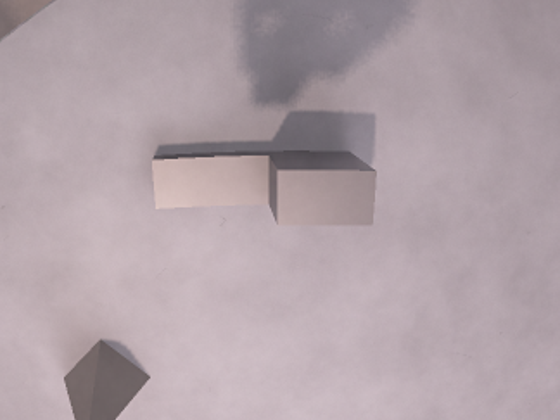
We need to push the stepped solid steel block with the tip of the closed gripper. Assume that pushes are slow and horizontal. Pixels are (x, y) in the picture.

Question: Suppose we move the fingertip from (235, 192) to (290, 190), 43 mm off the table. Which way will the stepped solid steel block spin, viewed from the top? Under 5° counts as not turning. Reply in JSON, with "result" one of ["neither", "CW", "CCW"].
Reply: {"result": "neither"}

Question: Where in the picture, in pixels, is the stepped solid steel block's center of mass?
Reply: (288, 183)

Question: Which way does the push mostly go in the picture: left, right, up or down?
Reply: right
